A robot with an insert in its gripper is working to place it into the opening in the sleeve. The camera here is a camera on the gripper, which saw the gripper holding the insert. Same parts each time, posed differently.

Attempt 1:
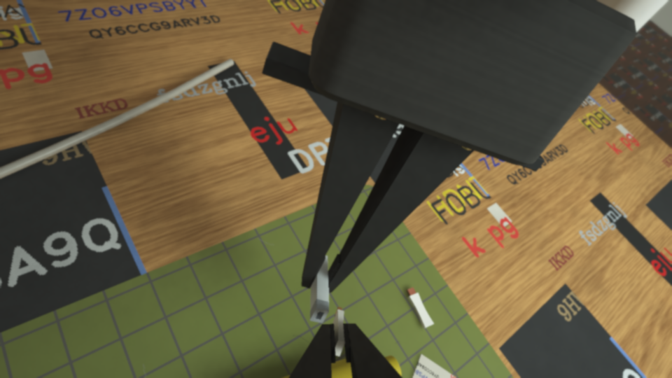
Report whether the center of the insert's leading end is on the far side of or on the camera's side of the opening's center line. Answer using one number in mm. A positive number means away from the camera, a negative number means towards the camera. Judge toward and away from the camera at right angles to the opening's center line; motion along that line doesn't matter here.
-4.3

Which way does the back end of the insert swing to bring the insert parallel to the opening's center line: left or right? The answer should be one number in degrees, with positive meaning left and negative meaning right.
-1.5

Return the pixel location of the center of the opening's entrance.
(319, 315)

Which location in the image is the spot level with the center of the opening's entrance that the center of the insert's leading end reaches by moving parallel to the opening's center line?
(338, 309)

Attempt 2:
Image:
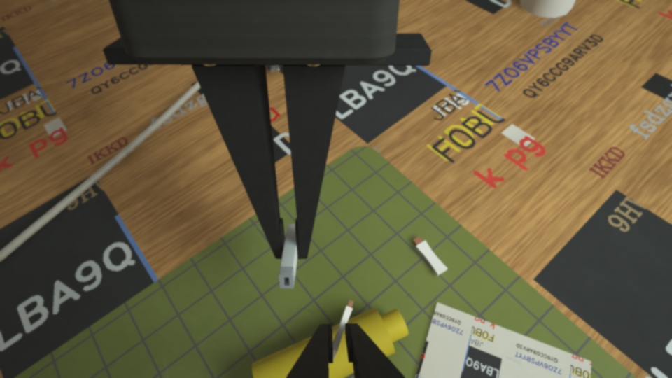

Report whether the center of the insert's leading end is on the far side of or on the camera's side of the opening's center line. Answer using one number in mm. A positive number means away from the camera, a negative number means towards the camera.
2.4

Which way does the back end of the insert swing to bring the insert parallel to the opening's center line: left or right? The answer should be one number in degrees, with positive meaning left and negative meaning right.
-17.9

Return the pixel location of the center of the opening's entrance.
(286, 281)

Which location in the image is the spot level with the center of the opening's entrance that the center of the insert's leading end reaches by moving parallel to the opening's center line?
(350, 288)

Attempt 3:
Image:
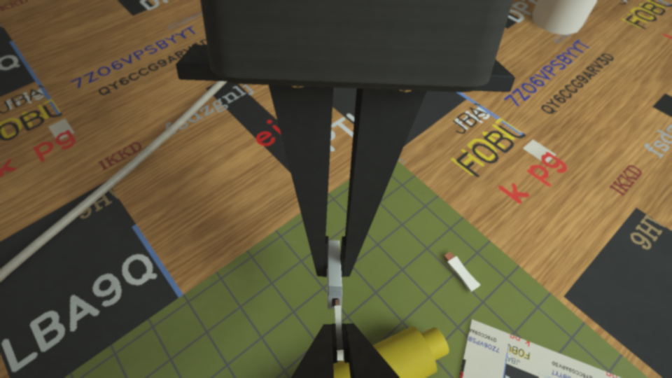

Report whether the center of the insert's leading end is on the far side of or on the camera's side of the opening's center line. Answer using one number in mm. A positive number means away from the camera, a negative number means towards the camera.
0.1

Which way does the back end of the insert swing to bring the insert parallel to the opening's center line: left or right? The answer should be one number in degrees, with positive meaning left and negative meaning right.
0.0

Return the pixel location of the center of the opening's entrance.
(334, 302)

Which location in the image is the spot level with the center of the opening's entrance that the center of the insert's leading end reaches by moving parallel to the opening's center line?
(337, 302)

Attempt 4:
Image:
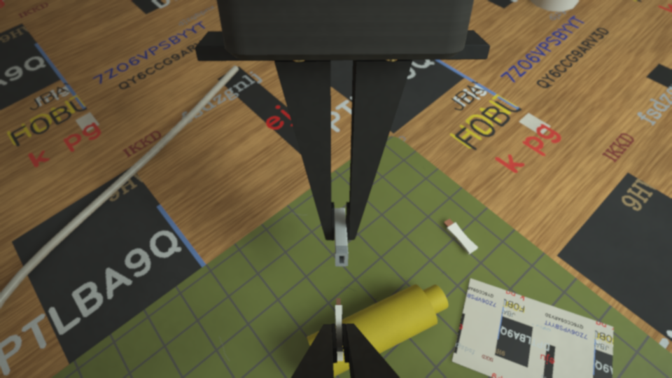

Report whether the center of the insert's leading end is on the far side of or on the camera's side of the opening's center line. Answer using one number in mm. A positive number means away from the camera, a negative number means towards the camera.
-0.2

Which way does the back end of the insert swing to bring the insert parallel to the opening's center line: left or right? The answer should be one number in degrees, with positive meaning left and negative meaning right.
-1.0

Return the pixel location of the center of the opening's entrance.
(341, 259)

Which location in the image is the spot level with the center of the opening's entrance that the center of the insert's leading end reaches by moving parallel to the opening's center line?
(336, 259)

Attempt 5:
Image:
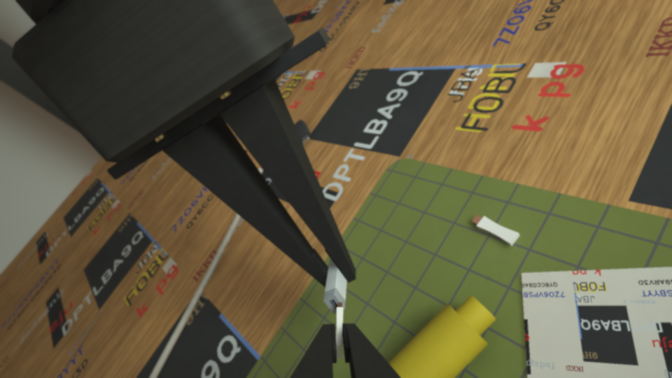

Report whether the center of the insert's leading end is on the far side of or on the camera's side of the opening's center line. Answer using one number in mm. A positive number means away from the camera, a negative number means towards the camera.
-0.8

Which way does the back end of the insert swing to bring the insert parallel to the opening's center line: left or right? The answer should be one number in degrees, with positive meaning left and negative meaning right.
2.7

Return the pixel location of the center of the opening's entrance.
(334, 304)

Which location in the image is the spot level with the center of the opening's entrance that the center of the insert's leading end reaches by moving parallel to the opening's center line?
(340, 304)

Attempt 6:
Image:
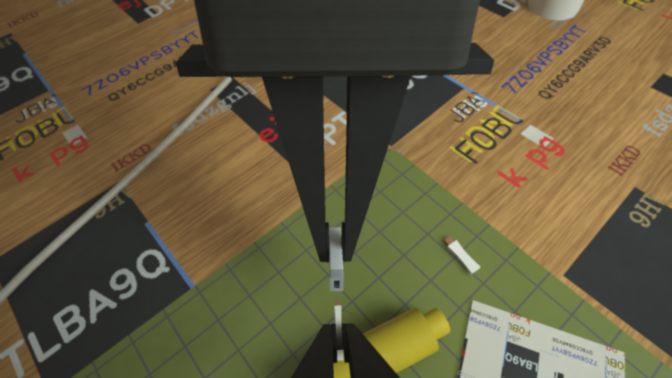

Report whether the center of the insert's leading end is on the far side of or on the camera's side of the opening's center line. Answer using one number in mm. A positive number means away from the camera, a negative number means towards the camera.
0.0

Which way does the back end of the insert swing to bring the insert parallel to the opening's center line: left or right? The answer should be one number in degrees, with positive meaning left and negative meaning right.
0.0

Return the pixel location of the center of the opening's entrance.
(336, 284)

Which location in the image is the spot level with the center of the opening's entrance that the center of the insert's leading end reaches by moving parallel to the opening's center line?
(336, 284)

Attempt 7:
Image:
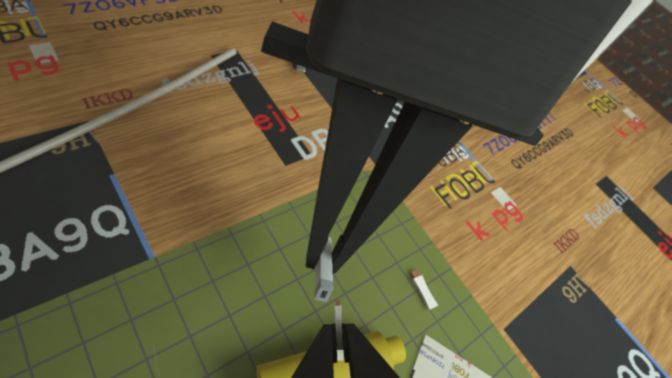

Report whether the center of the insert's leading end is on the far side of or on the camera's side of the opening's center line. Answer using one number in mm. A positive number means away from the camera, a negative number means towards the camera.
-3.7

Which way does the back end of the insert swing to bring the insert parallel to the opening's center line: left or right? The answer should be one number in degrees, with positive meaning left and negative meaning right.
-0.3

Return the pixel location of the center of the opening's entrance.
(323, 294)

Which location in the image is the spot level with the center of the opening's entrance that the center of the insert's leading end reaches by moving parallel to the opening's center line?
(337, 289)
